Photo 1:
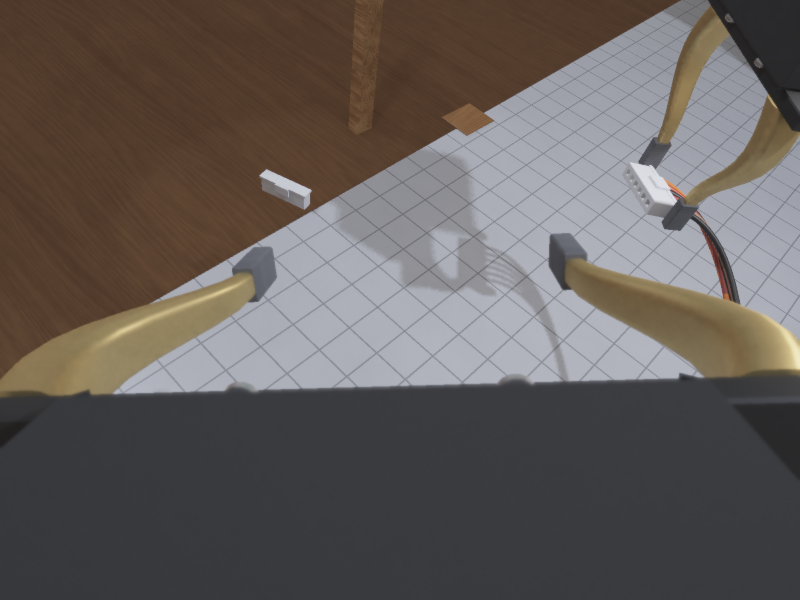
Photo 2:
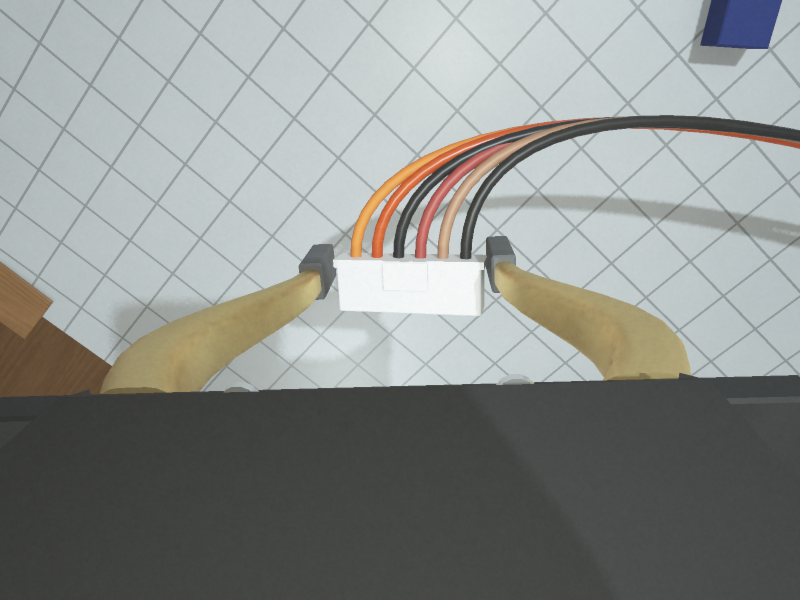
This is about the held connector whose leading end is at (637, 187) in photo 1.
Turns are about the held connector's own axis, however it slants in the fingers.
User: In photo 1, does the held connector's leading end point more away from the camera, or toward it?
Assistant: Toward

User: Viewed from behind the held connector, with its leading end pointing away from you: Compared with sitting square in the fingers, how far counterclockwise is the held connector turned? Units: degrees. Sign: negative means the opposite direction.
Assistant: -10.8

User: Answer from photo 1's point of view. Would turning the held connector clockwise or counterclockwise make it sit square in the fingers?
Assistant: Clockwise

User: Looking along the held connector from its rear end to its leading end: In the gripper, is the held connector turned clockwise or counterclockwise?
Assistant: Clockwise
